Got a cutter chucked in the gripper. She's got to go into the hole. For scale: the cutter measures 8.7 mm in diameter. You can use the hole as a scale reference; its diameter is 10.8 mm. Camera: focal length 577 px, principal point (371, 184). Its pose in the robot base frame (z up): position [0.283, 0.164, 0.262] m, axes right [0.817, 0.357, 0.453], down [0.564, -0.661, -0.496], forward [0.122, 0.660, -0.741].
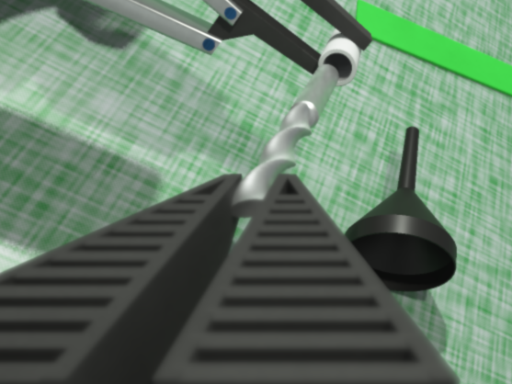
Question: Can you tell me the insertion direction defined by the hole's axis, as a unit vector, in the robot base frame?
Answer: [-0.10, 0.89, -0.45]
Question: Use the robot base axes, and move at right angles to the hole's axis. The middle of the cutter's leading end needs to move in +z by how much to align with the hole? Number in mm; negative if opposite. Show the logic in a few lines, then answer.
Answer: Move right ≈ 3.4 mm, along [0.82, 0.33, 0.47]
Move down in the image ≈ -2.3 mm, along [0.56, -0.32, -0.76]
z: 3.4 × 0.47 + -2.3 × -0.76 = 3.3 mm
So: 3.3
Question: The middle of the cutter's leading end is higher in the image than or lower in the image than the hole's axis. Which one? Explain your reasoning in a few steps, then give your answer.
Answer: Leading end at (327, 75), hole at (337, 67)
Gap along the axis ≈ 2.7 mm
Pushed straight in, it lands at (328, 73)
Its miss has a component of 6.3 px down in the image
Scale that way ≈ 2.72 px/mm
Offset = 6.3 / 2.72 = 2.3 mm
So: Lower
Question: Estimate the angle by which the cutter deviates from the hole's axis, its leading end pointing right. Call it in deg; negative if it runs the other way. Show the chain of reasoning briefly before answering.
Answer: Leading end at (327, 75)
50 mm back along its center line: (301, 119)
If it were straight, that would be at (309, 120)
The difference has a component of 7.8 px left
At about 3.53 px/mm, that's 7.8 / 3.53 = 2.2 mm
Its back end leans asin(2.2 / 50) = 3° that way, so its leading end points right
So: 3
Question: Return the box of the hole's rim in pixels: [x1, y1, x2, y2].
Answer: [322, 52, 352, 82]
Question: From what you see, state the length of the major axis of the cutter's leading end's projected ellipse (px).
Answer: 20 px
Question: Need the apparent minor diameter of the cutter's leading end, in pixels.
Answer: 18 px
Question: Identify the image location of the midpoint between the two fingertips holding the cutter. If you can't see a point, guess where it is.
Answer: (261, 187)
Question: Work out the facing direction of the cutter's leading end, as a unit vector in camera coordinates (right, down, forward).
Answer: [0.08, -0.42, 0.90]
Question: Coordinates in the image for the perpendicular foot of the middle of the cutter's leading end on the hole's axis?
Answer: (336, 69)
